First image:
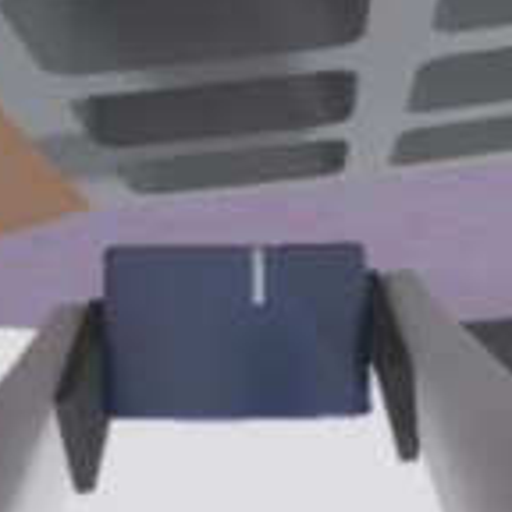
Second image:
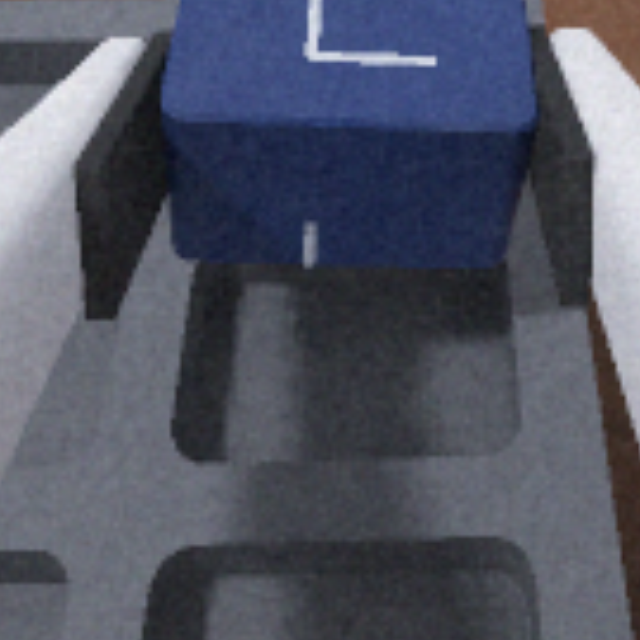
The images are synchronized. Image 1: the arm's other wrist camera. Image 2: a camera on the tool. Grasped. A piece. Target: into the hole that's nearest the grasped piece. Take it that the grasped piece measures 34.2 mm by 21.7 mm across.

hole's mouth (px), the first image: (218, 112)
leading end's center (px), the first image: (237, 253)
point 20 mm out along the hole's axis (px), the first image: (233, 258)
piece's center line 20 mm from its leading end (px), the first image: (240, 395)
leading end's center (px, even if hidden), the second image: (343, 177)
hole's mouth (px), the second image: (348, 342)
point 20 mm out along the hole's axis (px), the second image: (340, 251)
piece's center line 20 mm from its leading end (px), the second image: (353, 53)
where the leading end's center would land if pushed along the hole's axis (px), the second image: (350, 260)
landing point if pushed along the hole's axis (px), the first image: (224, 132)

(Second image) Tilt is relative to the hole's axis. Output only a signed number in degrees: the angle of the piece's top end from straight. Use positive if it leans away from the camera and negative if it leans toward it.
3

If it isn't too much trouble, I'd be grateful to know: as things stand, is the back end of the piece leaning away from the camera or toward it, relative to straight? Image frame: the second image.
Away

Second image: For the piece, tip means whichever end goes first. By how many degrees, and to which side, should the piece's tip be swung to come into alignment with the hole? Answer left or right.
6 degrees, right

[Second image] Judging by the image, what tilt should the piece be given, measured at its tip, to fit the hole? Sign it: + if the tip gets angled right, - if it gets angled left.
6°

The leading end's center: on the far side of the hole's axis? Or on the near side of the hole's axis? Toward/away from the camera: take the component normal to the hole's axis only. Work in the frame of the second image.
far side

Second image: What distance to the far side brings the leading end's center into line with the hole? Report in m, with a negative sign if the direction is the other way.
-0.0098

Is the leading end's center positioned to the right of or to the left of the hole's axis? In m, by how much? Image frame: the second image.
right, 0.0009 m

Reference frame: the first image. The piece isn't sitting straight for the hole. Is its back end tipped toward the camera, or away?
Away

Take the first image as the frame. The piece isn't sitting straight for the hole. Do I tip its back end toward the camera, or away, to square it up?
Toward

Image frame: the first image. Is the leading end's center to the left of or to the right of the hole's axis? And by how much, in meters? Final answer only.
right, 0.0006 m
